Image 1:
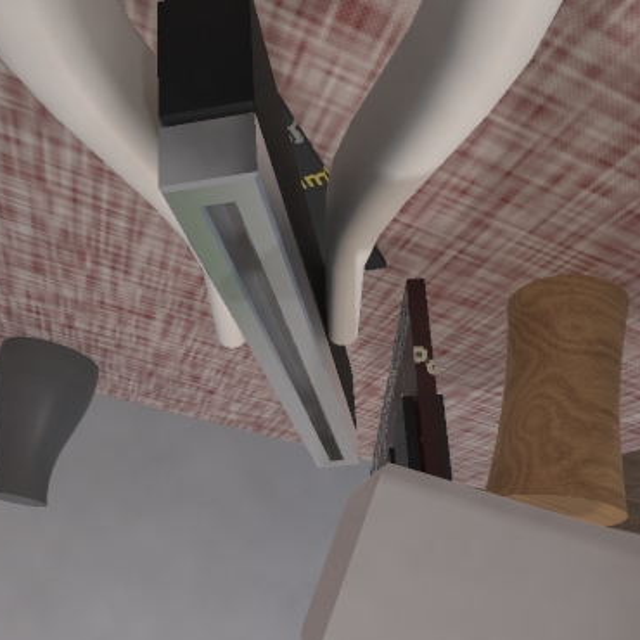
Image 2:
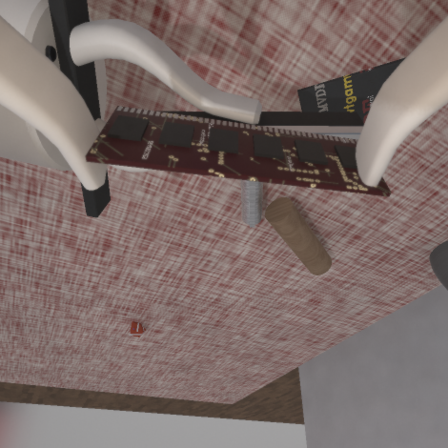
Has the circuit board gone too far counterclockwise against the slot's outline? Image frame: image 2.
No
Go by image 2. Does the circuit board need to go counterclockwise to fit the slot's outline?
Yes
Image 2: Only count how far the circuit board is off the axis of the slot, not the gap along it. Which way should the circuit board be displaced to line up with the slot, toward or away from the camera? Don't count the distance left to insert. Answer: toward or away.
away
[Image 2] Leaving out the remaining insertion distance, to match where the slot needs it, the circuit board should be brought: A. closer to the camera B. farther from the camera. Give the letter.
B
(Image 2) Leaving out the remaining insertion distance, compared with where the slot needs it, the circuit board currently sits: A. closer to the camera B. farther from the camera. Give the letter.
A
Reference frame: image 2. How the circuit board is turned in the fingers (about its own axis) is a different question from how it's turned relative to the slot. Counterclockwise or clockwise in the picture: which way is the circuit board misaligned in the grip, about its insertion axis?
clockwise
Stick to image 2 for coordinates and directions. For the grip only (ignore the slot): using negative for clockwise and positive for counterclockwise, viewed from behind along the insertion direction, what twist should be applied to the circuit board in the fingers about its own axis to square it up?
8°
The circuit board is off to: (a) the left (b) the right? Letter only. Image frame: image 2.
a
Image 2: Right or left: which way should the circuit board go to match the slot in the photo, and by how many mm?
Right, 2 mm
